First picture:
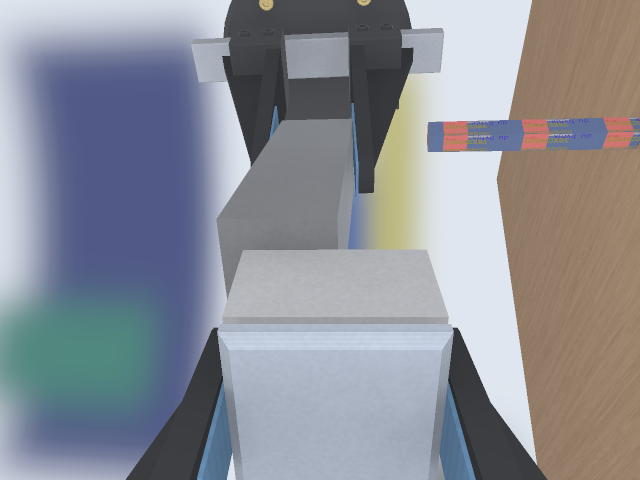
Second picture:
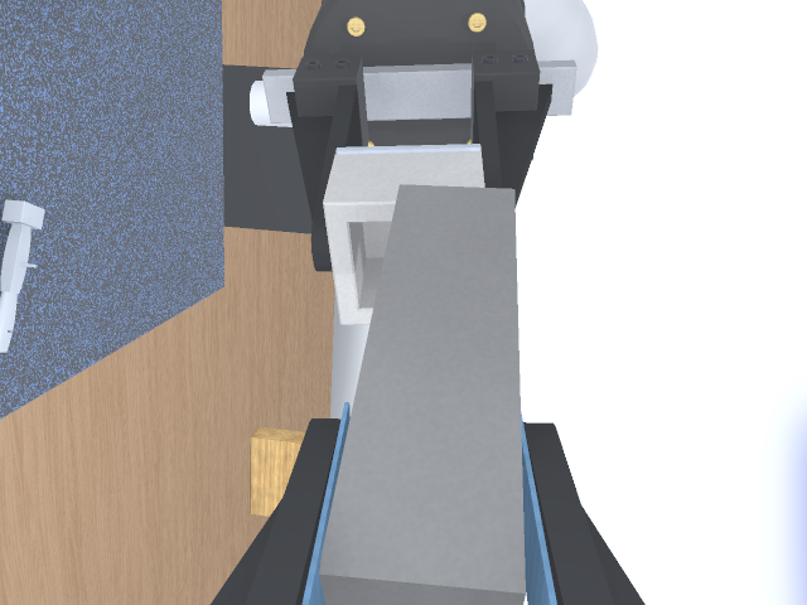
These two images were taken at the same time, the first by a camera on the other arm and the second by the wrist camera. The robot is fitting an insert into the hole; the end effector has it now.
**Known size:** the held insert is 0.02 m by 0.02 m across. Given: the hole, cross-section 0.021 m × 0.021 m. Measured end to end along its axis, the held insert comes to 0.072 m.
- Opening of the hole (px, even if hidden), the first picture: x=334, y=323
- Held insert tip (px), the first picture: x=280, y=272
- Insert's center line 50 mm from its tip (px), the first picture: x=311, y=178
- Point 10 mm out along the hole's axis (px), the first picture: x=334, y=292
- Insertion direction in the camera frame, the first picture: [-0.02, 0.45, -0.89]
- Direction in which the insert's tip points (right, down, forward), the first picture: [-0.09, 0.43, -0.90]
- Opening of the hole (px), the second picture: x=407, y=268
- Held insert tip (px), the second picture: x=455, y=233
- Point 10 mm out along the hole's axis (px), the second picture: x=405, y=300
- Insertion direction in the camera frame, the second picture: [0.04, -0.64, 0.77]
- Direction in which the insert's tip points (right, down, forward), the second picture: [0.11, -0.66, 0.75]
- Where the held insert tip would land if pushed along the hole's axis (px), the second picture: x=454, y=227
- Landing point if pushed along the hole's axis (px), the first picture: x=279, y=278
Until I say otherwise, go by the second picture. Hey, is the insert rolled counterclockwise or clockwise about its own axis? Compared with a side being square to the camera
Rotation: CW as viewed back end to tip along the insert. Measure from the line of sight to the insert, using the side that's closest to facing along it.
Counterclockwise
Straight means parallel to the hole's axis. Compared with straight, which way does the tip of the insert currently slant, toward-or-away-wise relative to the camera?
Toward the camera
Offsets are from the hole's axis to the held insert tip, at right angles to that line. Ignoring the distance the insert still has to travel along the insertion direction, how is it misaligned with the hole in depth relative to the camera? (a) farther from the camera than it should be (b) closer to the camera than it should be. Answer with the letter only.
b
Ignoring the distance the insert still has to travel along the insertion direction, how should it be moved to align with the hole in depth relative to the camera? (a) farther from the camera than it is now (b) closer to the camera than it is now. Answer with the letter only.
a
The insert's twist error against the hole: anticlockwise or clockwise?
The twist error is clockwise.
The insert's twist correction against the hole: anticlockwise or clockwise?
The twist correction is anticlockwise.
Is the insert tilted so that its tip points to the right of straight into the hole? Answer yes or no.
yes
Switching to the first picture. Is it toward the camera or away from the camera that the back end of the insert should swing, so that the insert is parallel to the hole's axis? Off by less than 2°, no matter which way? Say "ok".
ok
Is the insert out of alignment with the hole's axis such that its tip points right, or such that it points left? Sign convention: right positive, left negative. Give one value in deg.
-4
